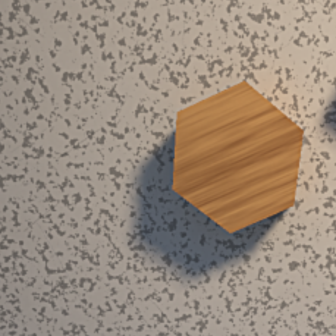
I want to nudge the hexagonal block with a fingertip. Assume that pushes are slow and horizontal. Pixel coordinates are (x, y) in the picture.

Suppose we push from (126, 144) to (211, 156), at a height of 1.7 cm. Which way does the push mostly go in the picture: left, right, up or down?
right

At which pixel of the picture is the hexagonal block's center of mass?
(238, 161)

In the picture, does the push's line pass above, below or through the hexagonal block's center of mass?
Through it

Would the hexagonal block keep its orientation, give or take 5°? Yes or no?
Yes
